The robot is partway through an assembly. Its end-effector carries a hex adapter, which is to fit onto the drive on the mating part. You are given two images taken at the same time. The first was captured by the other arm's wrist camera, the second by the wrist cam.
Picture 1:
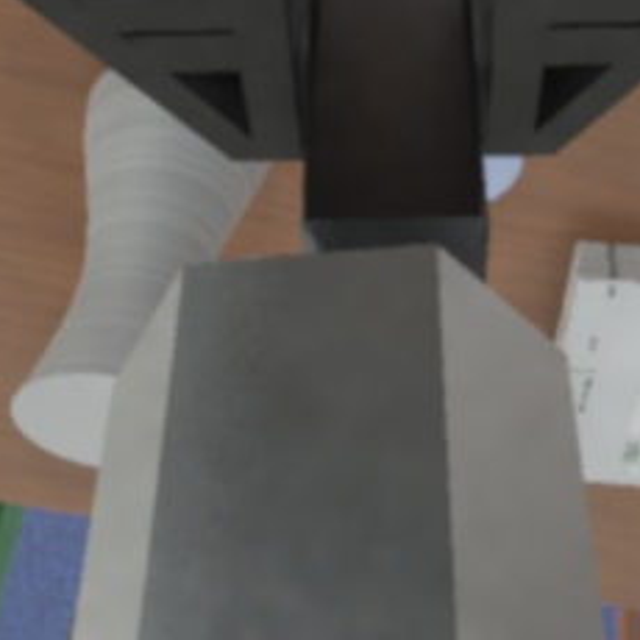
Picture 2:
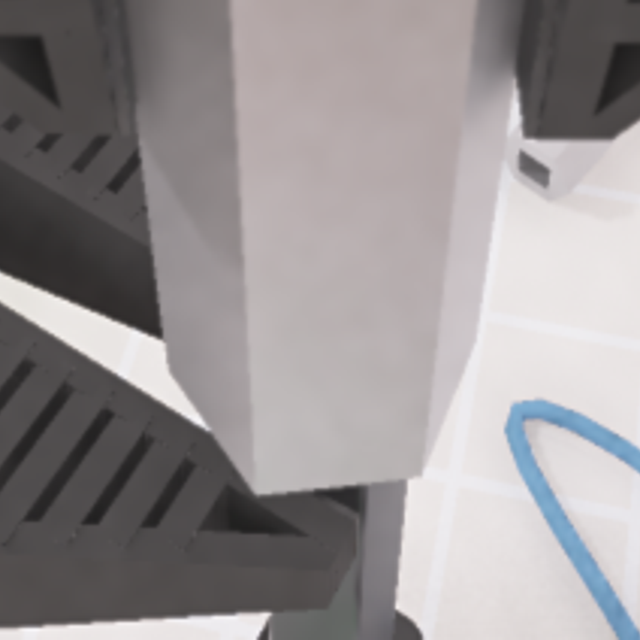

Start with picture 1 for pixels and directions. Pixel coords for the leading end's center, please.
(338, 365)
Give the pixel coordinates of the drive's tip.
(396, 291)
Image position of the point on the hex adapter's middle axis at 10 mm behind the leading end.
(334, 572)
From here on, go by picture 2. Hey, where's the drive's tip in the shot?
(341, 356)
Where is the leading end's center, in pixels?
(323, 358)
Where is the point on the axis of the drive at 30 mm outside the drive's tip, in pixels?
(349, 94)
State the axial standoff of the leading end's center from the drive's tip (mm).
4.1 mm
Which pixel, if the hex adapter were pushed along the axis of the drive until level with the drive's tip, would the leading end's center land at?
(323, 388)
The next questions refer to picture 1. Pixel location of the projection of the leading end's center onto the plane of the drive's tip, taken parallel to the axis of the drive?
(339, 292)
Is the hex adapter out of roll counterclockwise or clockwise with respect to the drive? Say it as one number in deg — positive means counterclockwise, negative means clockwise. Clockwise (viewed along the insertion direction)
5
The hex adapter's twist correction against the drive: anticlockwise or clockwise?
The twist correction is clockwise.
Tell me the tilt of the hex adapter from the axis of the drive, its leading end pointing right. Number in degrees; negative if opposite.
0
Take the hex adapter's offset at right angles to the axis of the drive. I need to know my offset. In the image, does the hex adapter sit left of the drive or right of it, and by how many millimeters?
Left of it, 2.9 mm
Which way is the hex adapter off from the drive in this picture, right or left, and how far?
Left, 2.9 mm
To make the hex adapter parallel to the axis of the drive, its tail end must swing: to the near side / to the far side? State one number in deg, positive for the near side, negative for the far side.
0
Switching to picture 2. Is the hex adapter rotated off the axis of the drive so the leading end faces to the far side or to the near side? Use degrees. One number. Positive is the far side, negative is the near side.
0
